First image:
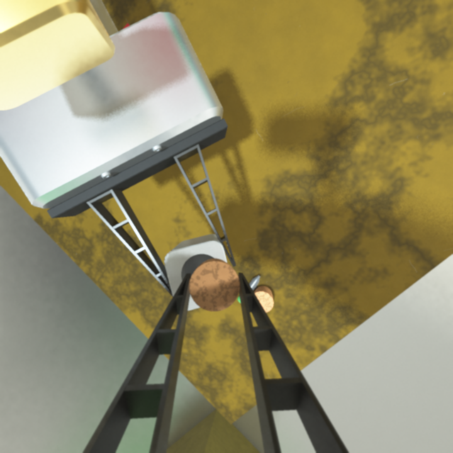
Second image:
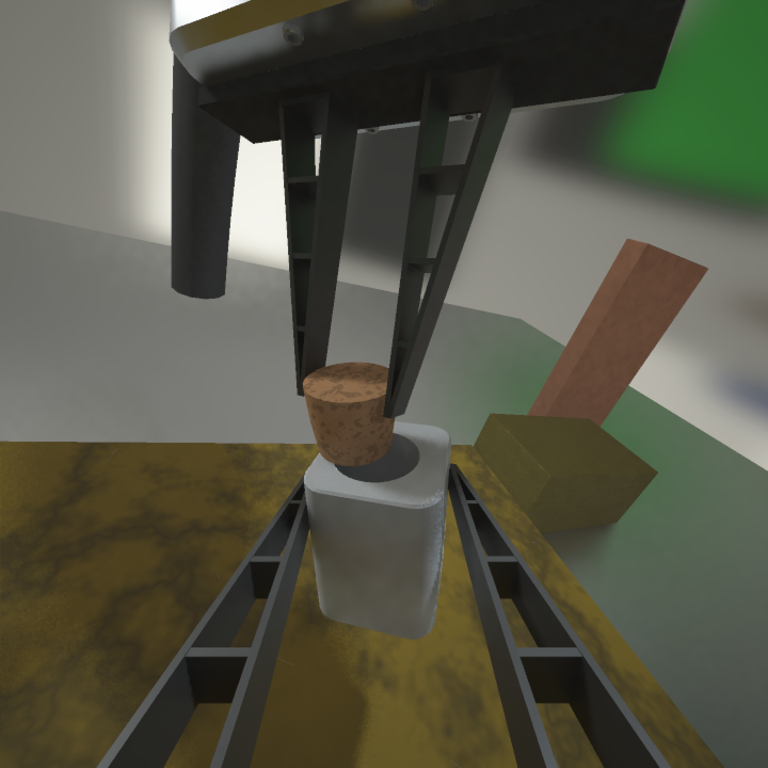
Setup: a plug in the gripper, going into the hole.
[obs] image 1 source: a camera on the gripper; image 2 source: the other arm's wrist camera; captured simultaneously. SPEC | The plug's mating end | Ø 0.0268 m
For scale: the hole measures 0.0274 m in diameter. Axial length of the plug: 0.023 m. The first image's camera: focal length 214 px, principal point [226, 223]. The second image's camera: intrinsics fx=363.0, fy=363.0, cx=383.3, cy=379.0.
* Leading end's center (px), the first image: [214, 275]
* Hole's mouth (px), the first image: [201, 274]
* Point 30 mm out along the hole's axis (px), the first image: [198, 289]
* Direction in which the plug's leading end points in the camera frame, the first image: [-0.06, -0.01, 1.00]
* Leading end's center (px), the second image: [354, 443]
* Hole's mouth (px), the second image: [376, 454]
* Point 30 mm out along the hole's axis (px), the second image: [374, 365]
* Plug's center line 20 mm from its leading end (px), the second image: [351, 388]
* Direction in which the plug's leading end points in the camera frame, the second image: [0.02, 0.91, 0.42]
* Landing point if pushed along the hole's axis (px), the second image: [355, 445]
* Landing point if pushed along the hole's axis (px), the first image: [214, 275]
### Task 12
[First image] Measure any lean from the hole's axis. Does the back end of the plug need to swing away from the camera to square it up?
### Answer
Yes
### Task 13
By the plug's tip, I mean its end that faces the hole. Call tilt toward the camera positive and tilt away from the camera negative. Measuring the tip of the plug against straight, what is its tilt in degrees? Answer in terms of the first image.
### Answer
-2°
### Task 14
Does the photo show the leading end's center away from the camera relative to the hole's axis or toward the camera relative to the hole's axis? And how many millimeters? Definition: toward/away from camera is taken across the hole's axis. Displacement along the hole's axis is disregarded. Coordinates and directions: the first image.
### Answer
0 mm
